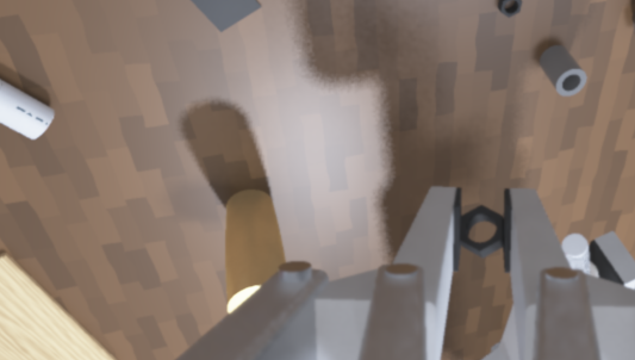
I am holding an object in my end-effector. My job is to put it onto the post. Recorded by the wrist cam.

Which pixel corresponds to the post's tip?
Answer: [574, 244]

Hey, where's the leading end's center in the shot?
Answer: [483, 235]

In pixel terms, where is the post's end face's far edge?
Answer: [571, 233]

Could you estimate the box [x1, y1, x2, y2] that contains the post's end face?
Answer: [562, 233, 587, 256]

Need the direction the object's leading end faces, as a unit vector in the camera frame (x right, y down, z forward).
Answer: [0.16, 0.44, 0.88]

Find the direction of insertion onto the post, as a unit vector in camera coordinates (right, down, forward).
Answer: [0.19, 0.48, 0.86]

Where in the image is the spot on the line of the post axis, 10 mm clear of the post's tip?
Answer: [572, 227]

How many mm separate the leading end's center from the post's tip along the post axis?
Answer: 3.6 mm

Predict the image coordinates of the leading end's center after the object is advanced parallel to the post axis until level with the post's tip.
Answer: [486, 241]

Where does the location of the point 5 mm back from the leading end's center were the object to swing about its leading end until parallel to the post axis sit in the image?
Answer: [480, 226]

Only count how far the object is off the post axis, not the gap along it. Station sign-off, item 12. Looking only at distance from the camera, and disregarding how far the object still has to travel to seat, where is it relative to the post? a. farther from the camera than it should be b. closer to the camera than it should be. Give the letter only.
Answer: a

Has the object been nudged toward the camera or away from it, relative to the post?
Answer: Away from it

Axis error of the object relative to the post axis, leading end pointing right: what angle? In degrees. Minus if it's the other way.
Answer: -1

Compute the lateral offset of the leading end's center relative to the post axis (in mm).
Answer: 20.5 mm
